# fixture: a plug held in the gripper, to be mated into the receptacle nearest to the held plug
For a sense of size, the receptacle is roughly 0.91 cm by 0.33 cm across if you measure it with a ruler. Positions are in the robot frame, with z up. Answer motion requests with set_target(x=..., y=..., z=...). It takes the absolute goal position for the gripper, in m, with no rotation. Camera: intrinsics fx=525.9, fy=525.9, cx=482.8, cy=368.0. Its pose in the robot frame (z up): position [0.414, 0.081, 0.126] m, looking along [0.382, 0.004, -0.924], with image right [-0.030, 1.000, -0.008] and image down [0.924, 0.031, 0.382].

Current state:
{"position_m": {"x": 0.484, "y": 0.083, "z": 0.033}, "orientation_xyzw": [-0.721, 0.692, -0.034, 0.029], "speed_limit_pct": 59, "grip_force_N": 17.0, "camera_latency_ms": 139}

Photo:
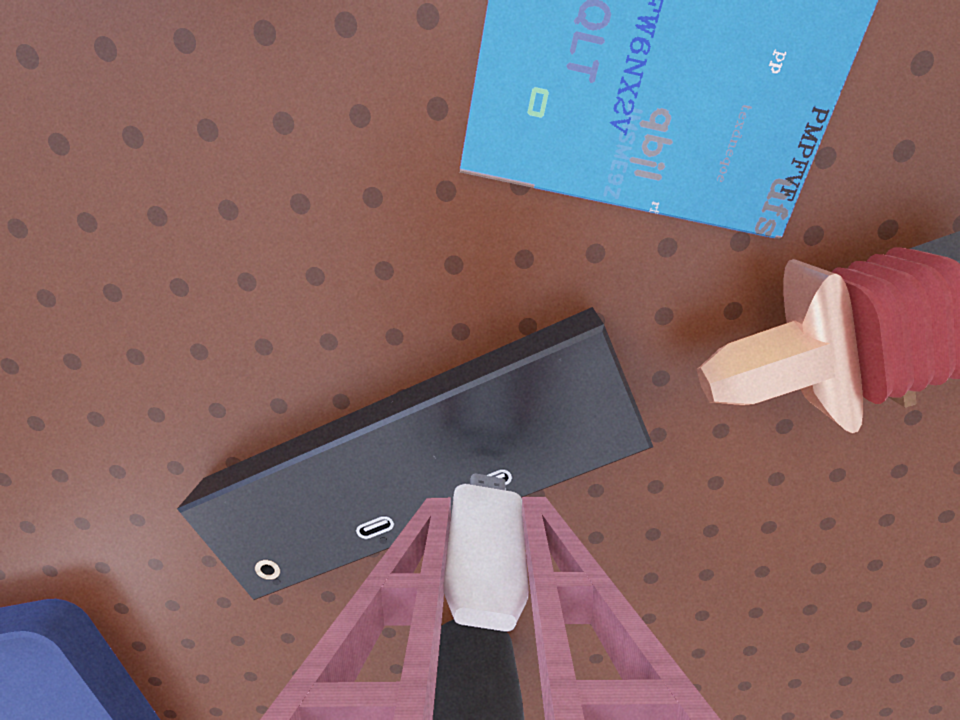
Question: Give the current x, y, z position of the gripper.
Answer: {"x": 0.484, "y": 0.083, "z": 0.033}

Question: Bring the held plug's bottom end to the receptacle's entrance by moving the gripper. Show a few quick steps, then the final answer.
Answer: Now at {"x": 0.484, "y": 0.083, "z": 0.033}
Move by {"x": 0.005, "y": 0.001, "z": -0.006}
x: 0.484 + 0.005 = 0.489
y: 0.083 + 0.001 = 0.084
z: 0.033 - 0.006 = 0.027
Answer: set_target(x=0.489, y=0.084, z=0.027)

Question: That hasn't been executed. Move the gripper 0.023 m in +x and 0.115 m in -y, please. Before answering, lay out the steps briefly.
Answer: Now at {"x": 0.484, "y": 0.083, "z": 0.033}
Move by {"x": 0.023, "y": -0.115, "z": 0.000}
x: 0.484 + 0.023 = 0.507
y: 0.083 - 0.115 = -0.032
z: 0.033 + 0.000 = 0.033
Answer: set_target(x=0.507, y=-0.032, z=0.033)
